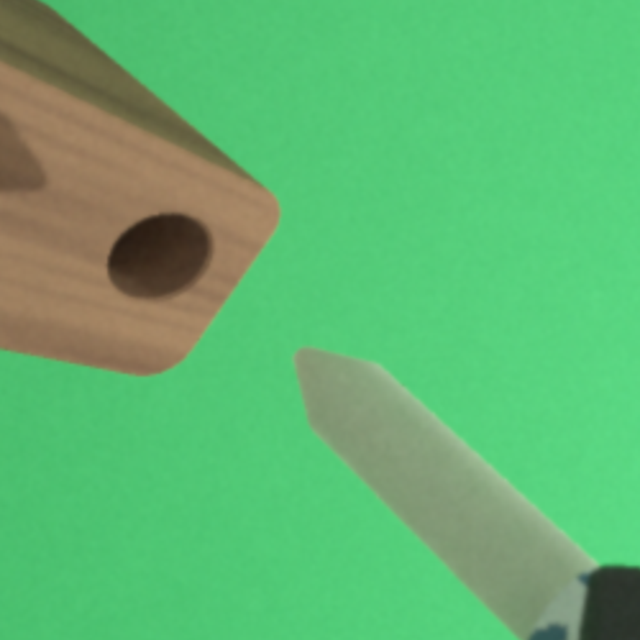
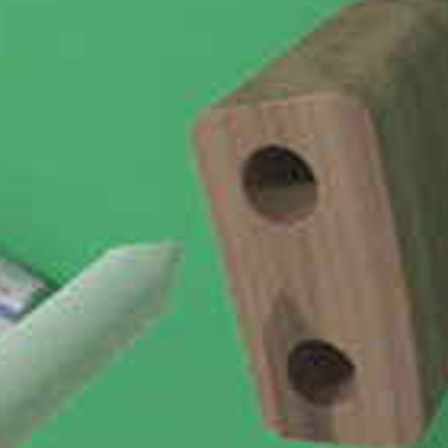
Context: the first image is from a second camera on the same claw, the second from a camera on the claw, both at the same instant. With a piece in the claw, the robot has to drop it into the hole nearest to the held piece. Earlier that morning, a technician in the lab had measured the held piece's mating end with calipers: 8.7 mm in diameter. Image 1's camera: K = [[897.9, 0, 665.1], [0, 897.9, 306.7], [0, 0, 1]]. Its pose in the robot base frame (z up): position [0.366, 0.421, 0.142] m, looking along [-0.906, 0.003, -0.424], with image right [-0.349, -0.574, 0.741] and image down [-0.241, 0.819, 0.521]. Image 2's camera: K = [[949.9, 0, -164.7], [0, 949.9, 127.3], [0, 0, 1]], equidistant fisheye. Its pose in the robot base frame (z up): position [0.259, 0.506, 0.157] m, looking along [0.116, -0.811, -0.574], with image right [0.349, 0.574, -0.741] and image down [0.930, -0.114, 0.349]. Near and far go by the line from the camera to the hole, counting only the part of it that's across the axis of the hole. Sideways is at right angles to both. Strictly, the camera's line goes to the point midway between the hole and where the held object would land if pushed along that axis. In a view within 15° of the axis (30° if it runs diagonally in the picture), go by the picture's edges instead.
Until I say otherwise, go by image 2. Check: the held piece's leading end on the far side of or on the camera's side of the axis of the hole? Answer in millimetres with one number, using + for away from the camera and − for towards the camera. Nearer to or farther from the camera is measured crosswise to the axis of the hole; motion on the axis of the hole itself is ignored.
0.7
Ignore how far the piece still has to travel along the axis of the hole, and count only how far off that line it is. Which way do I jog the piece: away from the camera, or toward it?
toward
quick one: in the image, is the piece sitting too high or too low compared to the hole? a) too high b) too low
a
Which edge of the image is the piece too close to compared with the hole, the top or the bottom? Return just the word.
top
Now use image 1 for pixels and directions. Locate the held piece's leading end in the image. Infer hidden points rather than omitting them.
(303, 355)
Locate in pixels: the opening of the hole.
(161, 258)
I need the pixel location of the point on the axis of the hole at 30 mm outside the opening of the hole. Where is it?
(320, 415)
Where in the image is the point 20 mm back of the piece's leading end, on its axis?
(426, 474)
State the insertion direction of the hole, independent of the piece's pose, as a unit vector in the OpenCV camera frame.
[-0.74, -0.52, 0.42]
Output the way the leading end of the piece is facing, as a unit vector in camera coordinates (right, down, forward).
[-0.74, -0.52, 0.43]
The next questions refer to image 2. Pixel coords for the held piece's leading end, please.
(173, 250)
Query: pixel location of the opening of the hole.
(278, 187)
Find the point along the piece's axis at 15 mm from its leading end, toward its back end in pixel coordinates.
(96, 317)
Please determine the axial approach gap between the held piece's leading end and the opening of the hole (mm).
22.0
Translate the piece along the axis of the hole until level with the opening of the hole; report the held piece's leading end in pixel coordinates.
(259, 172)
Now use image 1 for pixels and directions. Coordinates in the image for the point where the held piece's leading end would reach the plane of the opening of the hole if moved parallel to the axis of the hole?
(190, 247)
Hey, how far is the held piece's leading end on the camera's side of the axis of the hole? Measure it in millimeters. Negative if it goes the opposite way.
-1.3
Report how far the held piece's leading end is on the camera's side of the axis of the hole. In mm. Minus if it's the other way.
-1.3
